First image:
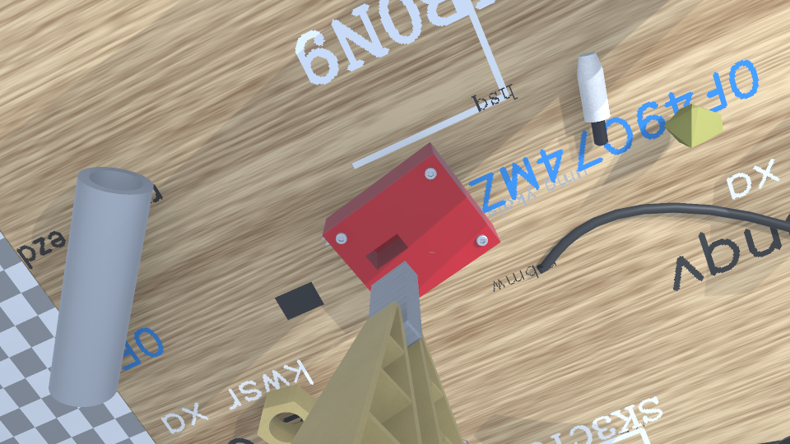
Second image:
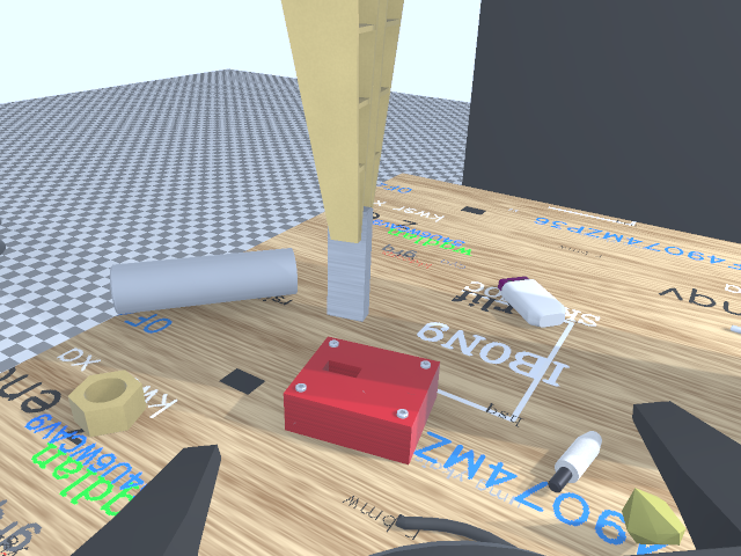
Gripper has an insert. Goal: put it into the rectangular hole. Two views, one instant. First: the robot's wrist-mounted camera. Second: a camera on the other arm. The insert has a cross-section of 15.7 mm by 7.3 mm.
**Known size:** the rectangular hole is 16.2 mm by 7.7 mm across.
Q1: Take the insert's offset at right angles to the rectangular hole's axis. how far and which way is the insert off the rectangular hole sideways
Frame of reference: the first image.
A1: 2.5 mm right
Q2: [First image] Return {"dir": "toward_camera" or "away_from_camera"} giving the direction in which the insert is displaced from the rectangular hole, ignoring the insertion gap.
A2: {"dir": "toward_camera"}
